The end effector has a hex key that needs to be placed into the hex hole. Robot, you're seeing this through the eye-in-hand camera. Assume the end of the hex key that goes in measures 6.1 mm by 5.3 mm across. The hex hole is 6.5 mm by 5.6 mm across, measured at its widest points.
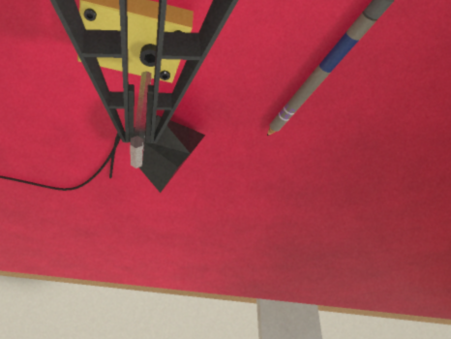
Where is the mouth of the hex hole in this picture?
(150, 58)
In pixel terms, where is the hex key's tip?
(146, 74)
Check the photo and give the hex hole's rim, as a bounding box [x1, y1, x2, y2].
[144, 53, 155, 63]
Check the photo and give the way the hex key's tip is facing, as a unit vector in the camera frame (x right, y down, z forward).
[0.10, -0.90, 0.43]
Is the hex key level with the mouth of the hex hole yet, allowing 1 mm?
no
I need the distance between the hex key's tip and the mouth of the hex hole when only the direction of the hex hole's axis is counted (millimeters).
4.6
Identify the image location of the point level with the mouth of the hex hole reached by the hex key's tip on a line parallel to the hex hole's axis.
(147, 68)
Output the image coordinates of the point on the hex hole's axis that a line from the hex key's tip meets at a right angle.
(149, 64)
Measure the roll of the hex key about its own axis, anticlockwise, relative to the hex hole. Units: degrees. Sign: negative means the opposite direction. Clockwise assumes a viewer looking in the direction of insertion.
9
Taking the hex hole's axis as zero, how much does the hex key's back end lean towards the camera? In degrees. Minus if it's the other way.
-8
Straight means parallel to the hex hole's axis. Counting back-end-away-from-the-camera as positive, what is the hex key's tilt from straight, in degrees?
8 degrees
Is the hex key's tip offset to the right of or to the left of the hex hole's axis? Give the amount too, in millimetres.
0.4 mm left
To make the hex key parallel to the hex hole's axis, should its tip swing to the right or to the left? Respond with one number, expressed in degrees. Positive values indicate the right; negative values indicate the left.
2
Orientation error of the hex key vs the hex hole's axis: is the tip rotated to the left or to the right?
left
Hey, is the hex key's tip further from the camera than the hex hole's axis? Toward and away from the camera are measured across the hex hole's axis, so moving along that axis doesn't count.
yes
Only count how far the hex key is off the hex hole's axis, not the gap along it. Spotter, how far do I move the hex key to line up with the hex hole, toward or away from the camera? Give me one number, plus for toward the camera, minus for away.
+6.7 mm
